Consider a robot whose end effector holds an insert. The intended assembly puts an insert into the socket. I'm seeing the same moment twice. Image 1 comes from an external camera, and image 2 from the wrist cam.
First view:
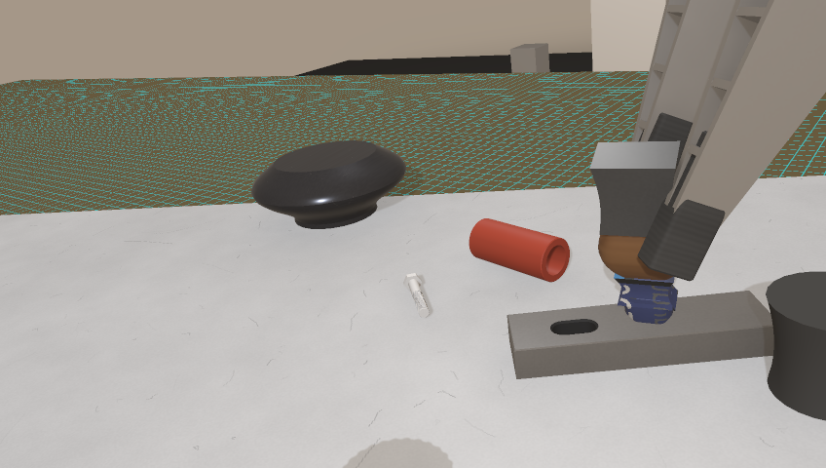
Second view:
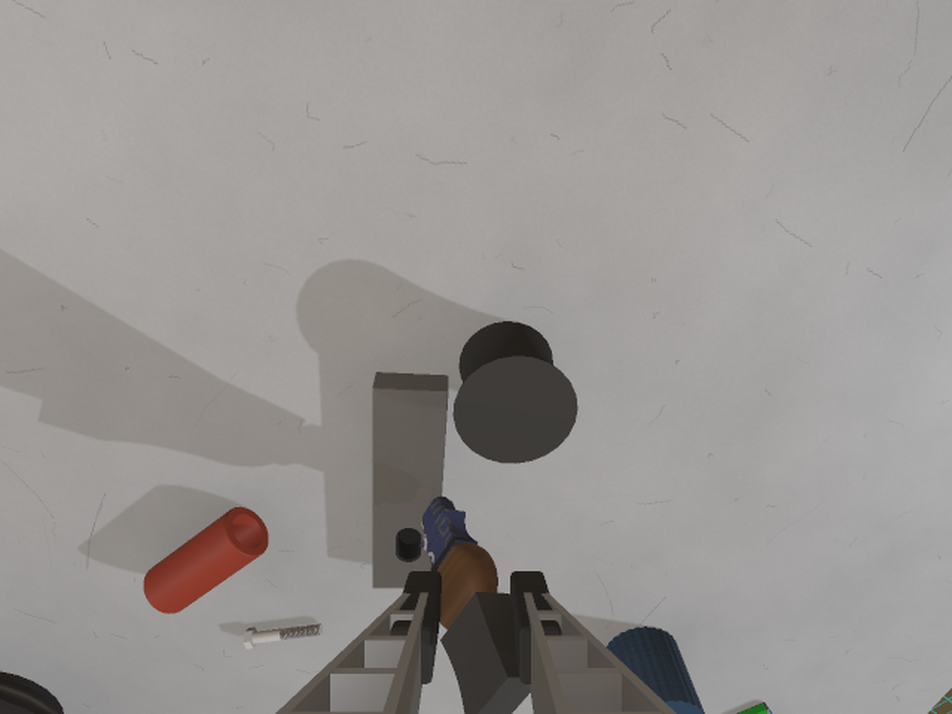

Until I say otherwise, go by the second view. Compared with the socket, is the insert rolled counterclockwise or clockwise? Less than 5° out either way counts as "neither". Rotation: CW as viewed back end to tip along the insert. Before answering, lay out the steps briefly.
Across its tip, its midline runs from (427, 508) to (443, 510)
Matched to the socket, that would run from (426, 510) to (444, 507)
So it's rolled about 24° clockwise
So: Clockwise
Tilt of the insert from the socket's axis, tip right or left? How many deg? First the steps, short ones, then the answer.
Tip at (435, 509)
50 mm back along its center line: (494, 671)
If it were straight, that would be at (431, 660)
The difference has a component of 65.7 px right
At about 4.42 px/mm, that's 65.7 / 4.42 = 14.9 mm
Its back end leans asin(14.9 / 50) = 17° that way, so its tip points left
So: Left, 17°
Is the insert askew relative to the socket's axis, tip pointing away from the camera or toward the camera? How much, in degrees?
Toward, 8°
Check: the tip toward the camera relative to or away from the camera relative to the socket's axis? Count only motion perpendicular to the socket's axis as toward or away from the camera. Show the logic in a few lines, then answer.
The second view: tip at (435, 509), socket at (408, 545)
The first view: tip at (649, 315), socket at (574, 326)
Let g be the gap along the axis, d the offset away from the second view's camera, and s the offset to the right in the second view
s ≈ 7.6 mm
In the second view it looks -10.6 mm out along the axis: 0.69 g + 0.73 d - 0.02 s = -10.6
In the first view it looks 21.0 mm across the axis (right is positive): -0.99 d + 0.15 s = 21.0
Solving: g = 6.1 mm, d = -20.1 mm
So: Toward
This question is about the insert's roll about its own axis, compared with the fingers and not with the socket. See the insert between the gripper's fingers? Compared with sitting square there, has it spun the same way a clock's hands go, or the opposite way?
It has spun the same way as a clock's hands, by 30°.
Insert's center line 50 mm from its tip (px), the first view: (636, 178)
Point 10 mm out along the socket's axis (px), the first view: (572, 297)
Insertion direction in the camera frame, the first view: [0.14, 0.91, 0.38]
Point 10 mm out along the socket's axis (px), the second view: (406, 569)
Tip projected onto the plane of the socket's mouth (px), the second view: (435, 495)
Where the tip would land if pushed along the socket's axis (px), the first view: (649, 333)
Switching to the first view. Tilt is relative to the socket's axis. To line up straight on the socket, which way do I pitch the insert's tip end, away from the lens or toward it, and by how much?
Toward the lens, 19°
